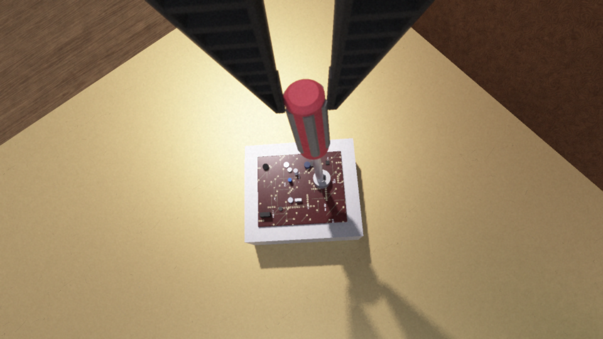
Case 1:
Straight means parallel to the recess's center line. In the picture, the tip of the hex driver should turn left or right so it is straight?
left
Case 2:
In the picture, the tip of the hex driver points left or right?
right
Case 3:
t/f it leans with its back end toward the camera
false
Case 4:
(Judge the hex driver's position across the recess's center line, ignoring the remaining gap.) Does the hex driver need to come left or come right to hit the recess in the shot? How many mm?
Right, 1.5 mm
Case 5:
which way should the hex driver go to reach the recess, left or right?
right
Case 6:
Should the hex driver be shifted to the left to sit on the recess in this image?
No
